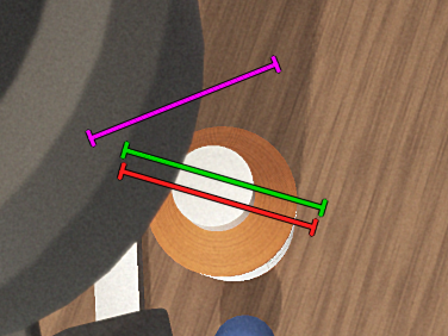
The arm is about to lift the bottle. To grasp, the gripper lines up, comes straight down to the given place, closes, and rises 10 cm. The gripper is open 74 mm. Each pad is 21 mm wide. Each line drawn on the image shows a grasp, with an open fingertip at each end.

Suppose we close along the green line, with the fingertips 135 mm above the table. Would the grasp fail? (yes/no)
no
